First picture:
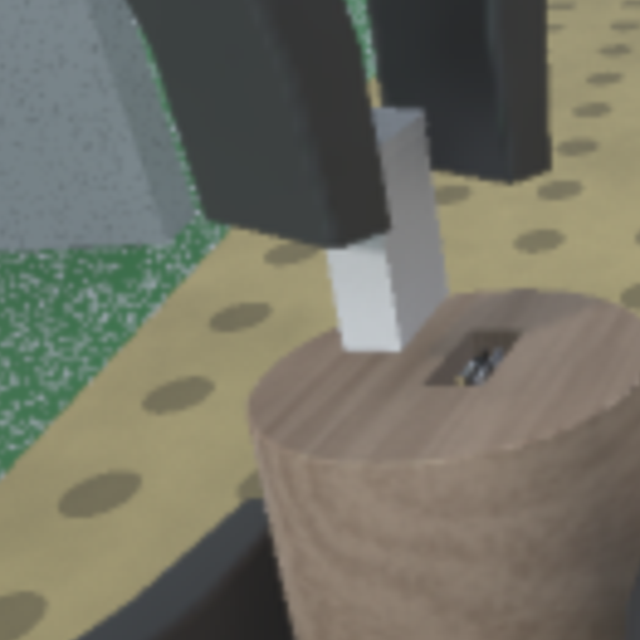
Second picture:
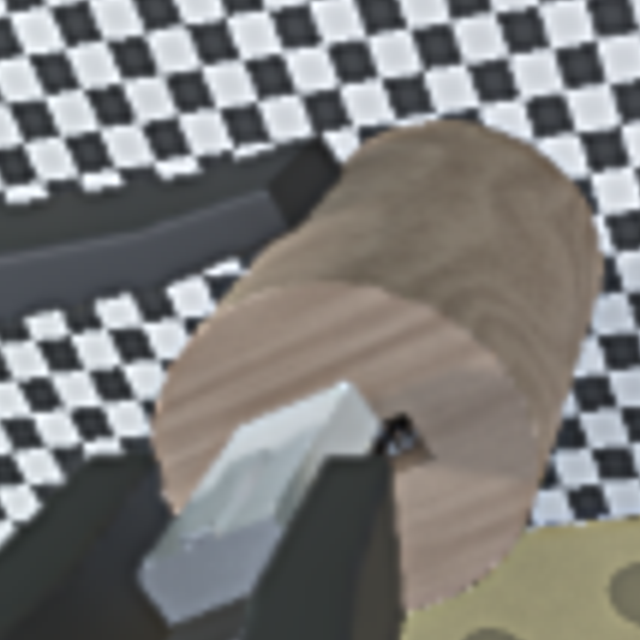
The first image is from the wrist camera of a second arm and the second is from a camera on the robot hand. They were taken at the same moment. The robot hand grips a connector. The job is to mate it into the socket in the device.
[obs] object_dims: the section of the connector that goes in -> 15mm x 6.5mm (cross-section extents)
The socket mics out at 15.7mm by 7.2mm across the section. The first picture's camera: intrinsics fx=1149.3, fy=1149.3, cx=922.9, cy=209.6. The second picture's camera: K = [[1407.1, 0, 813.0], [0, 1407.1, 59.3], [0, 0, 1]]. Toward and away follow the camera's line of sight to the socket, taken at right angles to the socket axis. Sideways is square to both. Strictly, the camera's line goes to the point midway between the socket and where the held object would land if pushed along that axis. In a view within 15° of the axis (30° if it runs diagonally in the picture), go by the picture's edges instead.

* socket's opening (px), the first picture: [476, 356]
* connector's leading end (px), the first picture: [399, 322]
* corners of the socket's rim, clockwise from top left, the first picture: [470, 329], [526, 329], [482, 386], [420, 386]
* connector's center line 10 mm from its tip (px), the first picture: [387, 246]
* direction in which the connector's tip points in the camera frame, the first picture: [-0.03, 0.93, 0.37]
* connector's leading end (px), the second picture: [310, 424]
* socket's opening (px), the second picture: [363, 459]
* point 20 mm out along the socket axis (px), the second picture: [306, 566]
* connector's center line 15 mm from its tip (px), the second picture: [258, 508]
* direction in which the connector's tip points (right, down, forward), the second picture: [0.03, -0.34, 0.94]
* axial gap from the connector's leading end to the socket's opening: 4.7 mm
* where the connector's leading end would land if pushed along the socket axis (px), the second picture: [324, 402]
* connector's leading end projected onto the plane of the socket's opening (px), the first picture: [405, 357]
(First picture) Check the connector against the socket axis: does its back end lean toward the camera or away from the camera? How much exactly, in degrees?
3° toward
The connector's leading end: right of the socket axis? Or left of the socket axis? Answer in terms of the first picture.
left
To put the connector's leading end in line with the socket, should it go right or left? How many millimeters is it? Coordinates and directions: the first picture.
7.9 mm right
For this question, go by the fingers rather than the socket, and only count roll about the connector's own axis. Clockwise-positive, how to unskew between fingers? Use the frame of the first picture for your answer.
+27°
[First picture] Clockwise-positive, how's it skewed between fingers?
-27°
